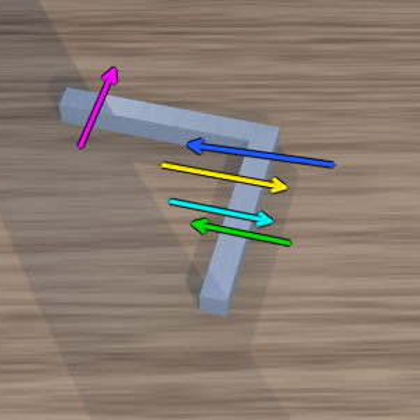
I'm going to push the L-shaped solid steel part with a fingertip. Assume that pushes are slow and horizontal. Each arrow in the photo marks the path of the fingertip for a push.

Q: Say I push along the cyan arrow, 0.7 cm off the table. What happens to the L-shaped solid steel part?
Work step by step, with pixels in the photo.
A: The push goes from [170, 201] to [270, 221].
In the photo, it goes mostly right.
The center of mass is at [200, 169].
The push's line passes below the center of mass.
Pushing right, below the center of mass, turns it counterclockwise.
Answer: It slides, and turns counterclockwise by about 15° (seen from above).
